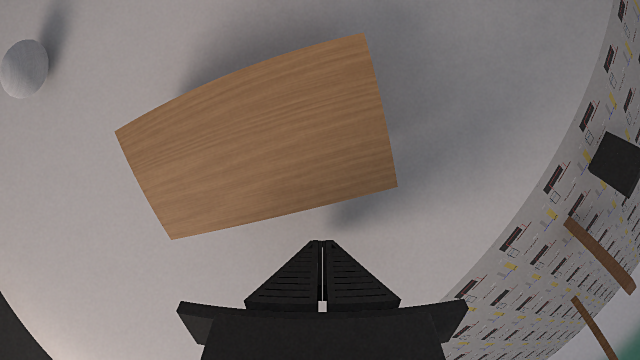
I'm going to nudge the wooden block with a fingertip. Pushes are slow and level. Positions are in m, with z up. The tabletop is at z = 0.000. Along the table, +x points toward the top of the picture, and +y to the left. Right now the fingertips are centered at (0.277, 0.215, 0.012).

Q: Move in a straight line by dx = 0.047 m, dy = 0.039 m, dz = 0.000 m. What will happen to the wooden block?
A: It slides, and turns clockwise by about 15° (seen from above).

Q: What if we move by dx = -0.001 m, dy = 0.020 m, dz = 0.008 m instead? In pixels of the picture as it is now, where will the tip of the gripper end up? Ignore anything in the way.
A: (280, 259)

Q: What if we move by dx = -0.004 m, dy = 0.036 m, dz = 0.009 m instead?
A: (249, 265)

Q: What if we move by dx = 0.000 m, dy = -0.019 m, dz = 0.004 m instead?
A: (360, 253)

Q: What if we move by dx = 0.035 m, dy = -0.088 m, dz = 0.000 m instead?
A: (494, 185)

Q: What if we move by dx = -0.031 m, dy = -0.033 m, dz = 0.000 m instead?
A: (378, 286)
